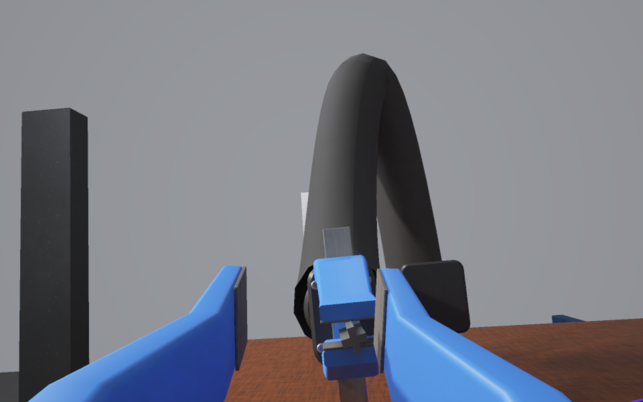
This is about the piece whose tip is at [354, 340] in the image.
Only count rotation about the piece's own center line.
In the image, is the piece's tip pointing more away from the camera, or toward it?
toward
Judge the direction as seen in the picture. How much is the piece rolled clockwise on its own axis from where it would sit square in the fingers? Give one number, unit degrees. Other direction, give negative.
-12
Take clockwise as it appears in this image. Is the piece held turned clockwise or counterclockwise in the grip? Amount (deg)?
12 deg counterclockwise
